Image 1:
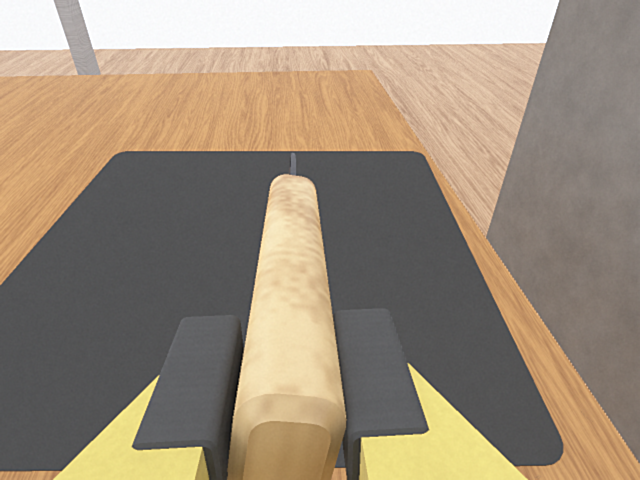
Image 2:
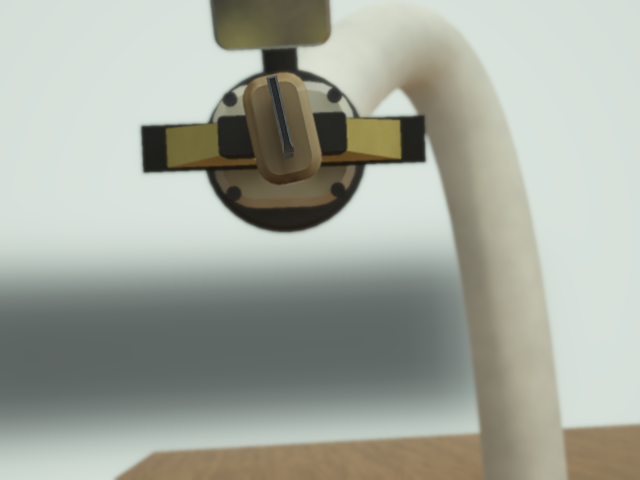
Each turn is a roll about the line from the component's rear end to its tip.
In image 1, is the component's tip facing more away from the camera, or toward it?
Away
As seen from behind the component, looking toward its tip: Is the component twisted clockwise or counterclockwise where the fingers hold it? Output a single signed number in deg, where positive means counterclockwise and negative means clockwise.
-11
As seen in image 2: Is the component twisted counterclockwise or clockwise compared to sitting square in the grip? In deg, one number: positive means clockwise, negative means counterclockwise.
-11
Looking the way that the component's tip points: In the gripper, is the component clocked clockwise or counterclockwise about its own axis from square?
Clockwise
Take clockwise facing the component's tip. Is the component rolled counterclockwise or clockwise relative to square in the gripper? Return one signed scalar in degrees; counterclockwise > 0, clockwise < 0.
11
